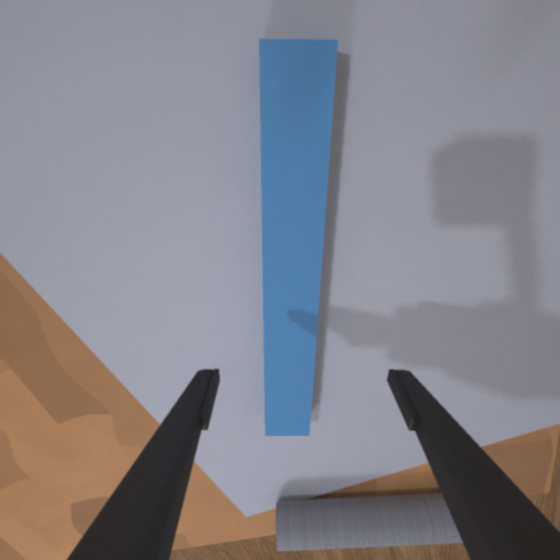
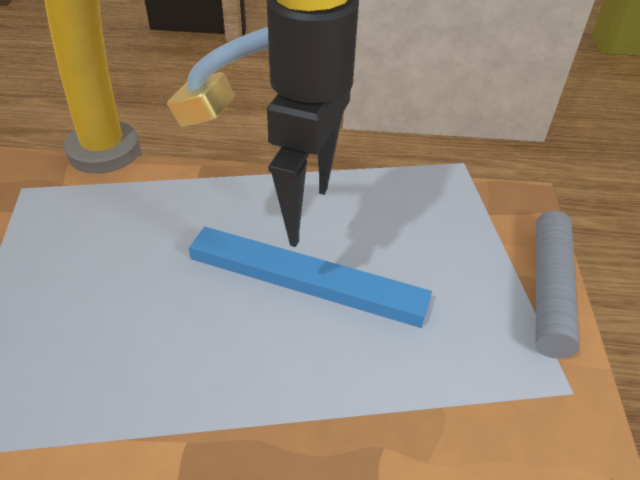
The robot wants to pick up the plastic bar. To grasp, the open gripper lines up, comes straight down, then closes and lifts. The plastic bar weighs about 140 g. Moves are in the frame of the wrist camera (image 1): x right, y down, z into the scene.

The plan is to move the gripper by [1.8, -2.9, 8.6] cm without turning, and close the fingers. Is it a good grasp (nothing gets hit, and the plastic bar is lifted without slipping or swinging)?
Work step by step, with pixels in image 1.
Open fingertips: [270, 293] and [368, 294]
Their height above the table: -0.3 cm
Way in: a finger hits the plastic bar at [268, 312].
Answer: No

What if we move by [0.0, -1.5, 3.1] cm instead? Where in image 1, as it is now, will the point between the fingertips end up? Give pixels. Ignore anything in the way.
[298, 325]
